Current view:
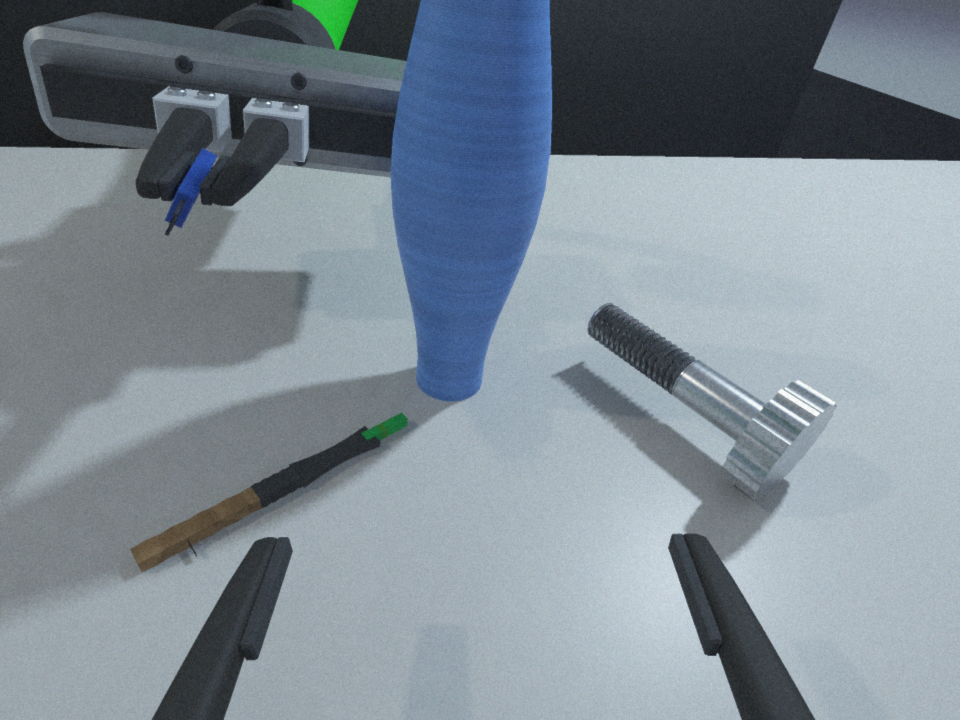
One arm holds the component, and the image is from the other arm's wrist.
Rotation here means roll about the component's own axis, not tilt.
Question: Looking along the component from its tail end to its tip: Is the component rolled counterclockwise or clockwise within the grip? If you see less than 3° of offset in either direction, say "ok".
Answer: counterclockwise

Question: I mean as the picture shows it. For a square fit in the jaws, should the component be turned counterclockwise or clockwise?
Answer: counterclockwise

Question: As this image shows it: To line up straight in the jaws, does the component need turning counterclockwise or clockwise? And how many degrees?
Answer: counterclockwise, 26.5°

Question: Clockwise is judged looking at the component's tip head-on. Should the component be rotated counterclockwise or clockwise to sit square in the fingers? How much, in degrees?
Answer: counterclockwise, 26.5°
